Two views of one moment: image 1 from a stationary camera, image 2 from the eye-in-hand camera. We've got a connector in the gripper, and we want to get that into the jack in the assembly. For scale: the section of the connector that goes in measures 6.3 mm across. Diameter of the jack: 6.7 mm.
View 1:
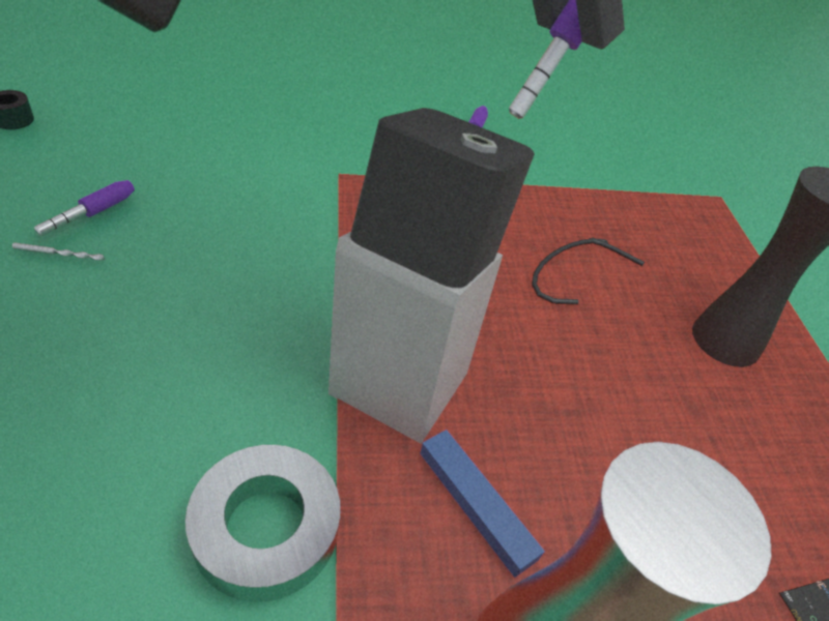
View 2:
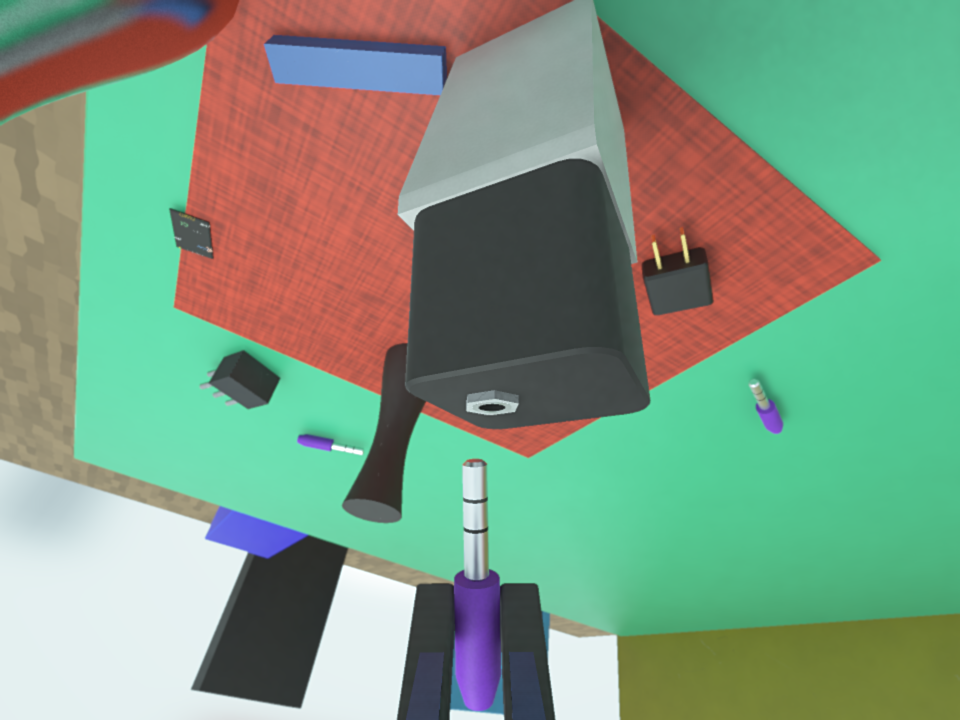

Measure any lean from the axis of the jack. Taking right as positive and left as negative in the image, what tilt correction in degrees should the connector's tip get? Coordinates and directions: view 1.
15°
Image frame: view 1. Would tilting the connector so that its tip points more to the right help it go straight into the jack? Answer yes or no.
yes
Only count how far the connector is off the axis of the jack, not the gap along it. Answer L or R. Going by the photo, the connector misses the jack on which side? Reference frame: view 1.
R
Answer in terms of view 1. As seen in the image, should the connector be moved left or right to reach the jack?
Left
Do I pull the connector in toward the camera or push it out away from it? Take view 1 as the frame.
Pull it in toward the camera, 3.7 mm.
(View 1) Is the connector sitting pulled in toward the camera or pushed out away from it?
Pushed out away from the camera, 3.7 mm.
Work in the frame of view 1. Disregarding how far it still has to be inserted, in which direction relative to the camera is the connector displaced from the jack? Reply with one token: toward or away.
away
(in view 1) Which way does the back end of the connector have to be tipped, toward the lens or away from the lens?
Toward the lens
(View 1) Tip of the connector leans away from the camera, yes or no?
No
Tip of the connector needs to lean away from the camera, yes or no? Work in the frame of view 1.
Yes
